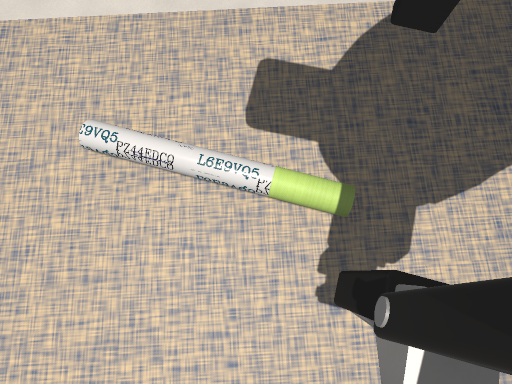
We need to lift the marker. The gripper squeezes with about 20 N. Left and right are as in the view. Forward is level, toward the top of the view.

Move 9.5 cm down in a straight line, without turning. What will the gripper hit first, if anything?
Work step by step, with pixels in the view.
Path of the gripper's tip: [392, 141] to [326, 205]
Height above the table: 7.7 cm to -1.8 cm
After 7.7 cm, a finger hits the table at [299, 288].
Answer: The table
